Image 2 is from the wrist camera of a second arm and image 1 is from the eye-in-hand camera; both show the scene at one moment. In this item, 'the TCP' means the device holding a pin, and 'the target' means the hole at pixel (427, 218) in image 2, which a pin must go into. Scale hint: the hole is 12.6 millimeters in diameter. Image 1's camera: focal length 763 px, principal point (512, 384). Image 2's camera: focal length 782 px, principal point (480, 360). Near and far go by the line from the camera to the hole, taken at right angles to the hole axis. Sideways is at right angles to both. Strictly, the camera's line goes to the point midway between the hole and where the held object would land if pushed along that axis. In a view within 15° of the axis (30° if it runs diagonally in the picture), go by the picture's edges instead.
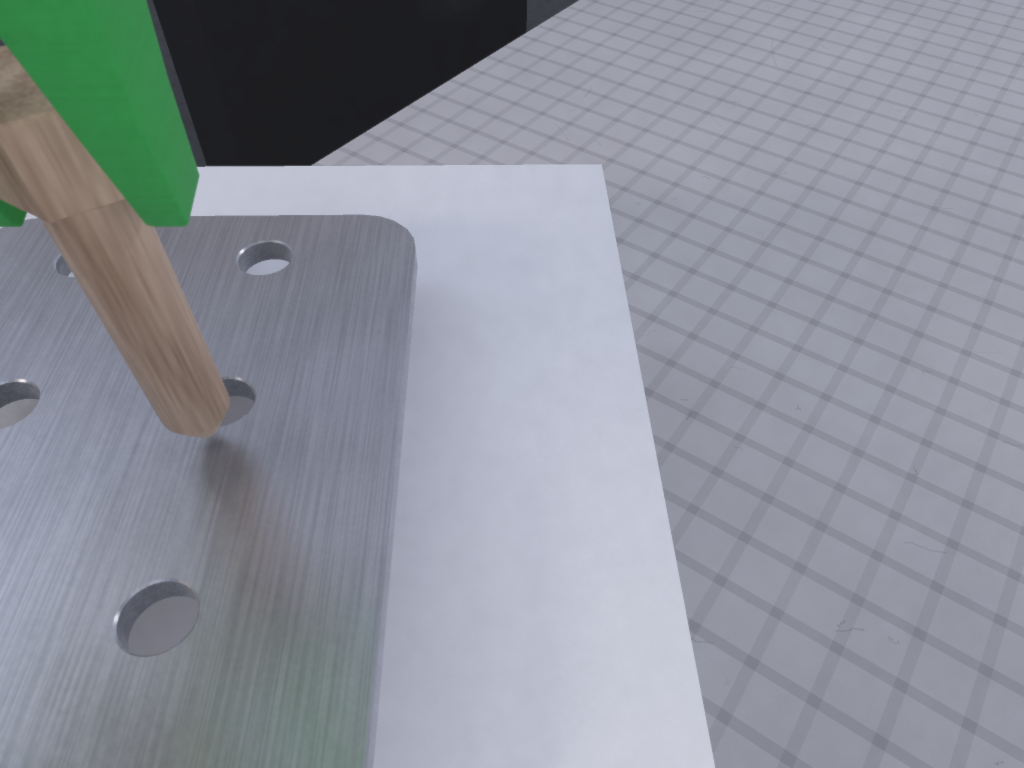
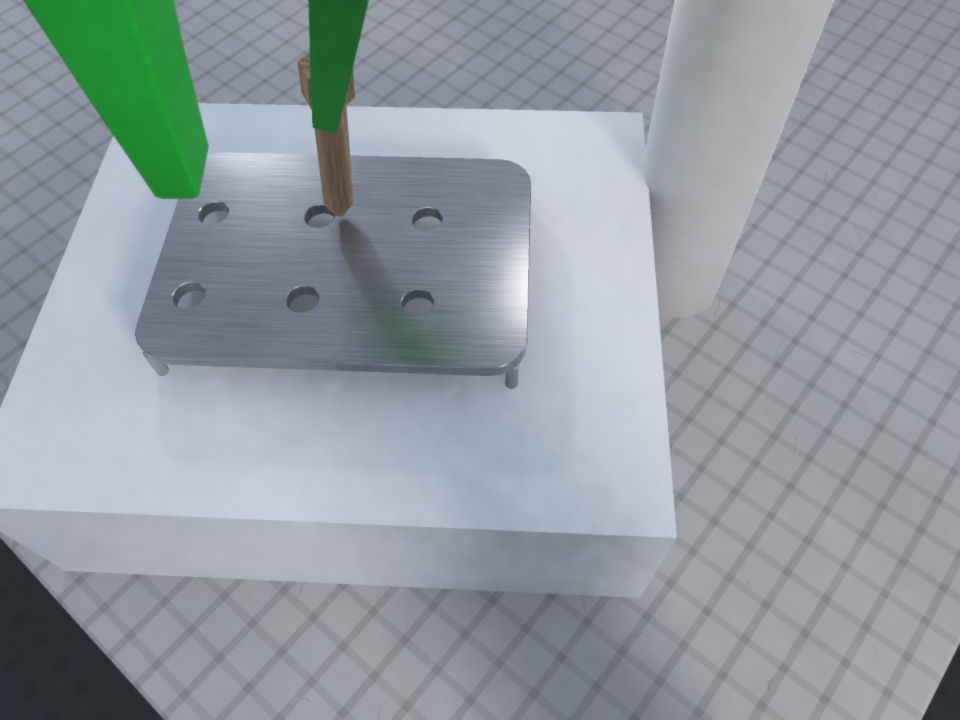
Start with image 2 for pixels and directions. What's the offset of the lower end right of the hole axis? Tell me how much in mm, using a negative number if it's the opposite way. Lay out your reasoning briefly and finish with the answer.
Lower end at (339, 212), hole at (427, 218)
Gap along the axis ≈ 2.5 mm
Pushed straight in, it lands at (340, 216)
Its miss has a component of 84.6 px left
Scale that way ≈ 2.39 px/mm
Offset = 84.6 / 2.39 = 35.4 mm
=> -35.4

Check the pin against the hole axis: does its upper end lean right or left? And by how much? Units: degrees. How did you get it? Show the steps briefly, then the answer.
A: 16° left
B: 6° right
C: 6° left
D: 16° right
Lower end at (339, 212)
30 mm back along its center line: (334, 158)
If it were straight, that would be at (326, 160)
The difference has a component of 8.1 px right
At about 2.61 px/mm, that's 8.1 / 2.61 = 3.1 mm
Its upper end leans asin(3.1 / 30) = 6° that way, so its lower end points left
=> B

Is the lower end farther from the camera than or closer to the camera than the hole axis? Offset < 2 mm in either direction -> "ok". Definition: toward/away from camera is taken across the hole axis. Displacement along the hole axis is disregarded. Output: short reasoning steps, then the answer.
Image 2: lower end at (339, 212), hole at (427, 218)
Image 1: lower end at (206, 428), hole at (156, 616)
Let g be the gap along the axis, d the offset away from image 2's camera, and s the offset to the right in image 2
s ≈ -35.5 mm
In image 2 it looks 6.2 mm out along the axis: 0.66 g + 0.74 d + 0.06 s = 6.2
In image 1 it looks 23.2 mm out along the axis: 0.55 g - 0.42 d - 0.72 s = 23.2
Solving: g = 2.6 mm, d = 9.0 mm
=> farther

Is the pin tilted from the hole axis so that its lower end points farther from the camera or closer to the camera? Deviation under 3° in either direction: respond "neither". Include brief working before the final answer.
If it were straight, the pin would be seen about 43° from end-on
It's seen about 43° from end-on
Its upper end leans 43 - 43 = 0°
=> neither
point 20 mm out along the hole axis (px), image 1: (109, 553)
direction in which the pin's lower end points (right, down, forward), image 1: [-0.04, 0.59, 0.81]
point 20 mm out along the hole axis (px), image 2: (423, 184)
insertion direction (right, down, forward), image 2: [0.02, 0.52, 0.86]
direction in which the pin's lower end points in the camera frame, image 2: [-0.08, 0.54, 0.84]
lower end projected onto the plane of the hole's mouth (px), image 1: (209, 436)
